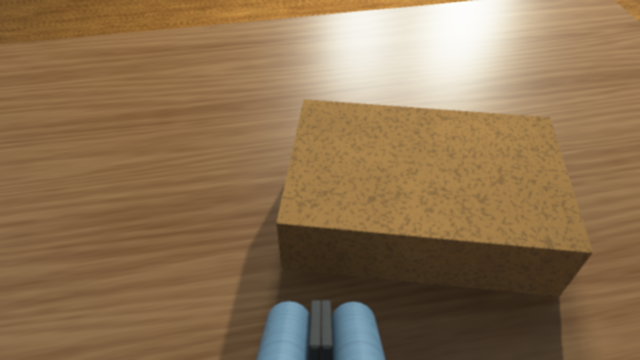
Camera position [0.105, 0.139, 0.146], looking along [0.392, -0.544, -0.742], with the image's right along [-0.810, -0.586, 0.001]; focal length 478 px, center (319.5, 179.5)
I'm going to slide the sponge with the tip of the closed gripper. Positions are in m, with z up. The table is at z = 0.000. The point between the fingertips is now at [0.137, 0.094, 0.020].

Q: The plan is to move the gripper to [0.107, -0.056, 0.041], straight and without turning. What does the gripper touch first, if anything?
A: The sponge

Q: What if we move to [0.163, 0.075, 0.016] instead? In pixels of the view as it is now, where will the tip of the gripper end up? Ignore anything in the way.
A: [290, 251]
